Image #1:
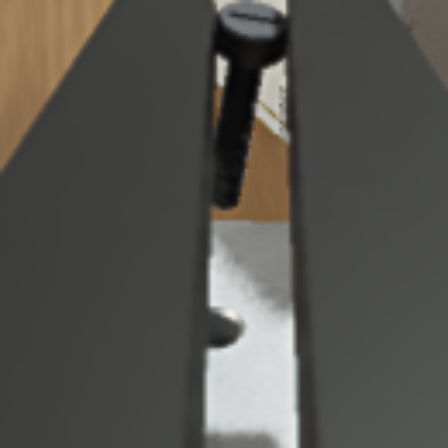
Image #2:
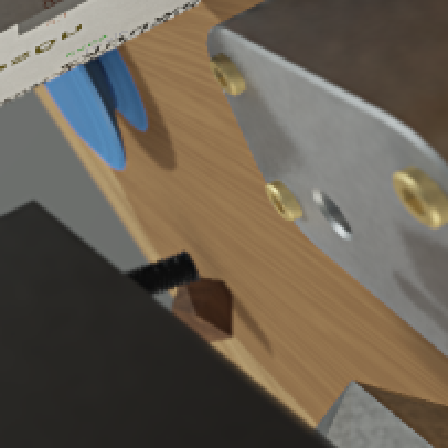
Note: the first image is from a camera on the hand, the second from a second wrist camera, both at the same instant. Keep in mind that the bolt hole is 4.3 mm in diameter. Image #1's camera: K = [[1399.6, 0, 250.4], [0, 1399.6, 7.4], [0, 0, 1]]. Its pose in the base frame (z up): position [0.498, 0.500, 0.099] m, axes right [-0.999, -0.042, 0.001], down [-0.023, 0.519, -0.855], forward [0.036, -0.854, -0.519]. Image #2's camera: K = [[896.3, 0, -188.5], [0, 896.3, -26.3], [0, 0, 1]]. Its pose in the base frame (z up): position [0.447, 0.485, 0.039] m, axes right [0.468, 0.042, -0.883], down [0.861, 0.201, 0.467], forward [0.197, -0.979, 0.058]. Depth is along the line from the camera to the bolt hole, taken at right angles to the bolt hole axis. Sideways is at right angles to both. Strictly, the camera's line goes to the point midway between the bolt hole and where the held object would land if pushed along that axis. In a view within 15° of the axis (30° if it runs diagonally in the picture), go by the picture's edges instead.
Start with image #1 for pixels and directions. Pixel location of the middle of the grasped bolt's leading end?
[222, 199]
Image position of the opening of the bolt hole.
[215, 327]
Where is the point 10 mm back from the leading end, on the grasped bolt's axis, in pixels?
[239, 101]
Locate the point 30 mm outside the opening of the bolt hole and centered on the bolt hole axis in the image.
[210, 36]
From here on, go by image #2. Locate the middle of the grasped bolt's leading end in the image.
[192, 265]
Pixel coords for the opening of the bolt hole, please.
[332, 213]
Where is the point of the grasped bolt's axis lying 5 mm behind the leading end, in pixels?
[141, 283]
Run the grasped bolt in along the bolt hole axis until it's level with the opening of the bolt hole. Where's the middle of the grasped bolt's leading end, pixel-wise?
[321, 201]
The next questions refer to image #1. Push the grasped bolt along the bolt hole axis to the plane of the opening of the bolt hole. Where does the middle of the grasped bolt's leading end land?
[223, 317]
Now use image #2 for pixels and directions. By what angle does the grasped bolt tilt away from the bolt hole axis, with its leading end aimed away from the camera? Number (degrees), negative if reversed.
5
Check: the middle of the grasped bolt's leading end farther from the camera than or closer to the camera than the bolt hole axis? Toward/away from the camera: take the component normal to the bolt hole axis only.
farther
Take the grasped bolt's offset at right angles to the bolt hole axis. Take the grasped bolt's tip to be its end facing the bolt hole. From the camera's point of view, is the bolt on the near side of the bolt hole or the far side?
The far side.
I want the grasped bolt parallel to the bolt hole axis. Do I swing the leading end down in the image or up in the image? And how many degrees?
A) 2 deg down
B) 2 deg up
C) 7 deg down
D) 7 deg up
D
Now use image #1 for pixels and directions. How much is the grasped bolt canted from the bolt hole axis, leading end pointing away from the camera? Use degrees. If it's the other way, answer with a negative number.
0
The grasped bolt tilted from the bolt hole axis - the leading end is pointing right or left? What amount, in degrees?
8 deg left
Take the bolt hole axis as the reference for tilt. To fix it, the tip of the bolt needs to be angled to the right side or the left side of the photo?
It needs to be angled to the right side.
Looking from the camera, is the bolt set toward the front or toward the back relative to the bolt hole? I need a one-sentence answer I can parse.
It is set toward the back.
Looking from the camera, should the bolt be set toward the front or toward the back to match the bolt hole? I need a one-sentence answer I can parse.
It should be set toward the front.
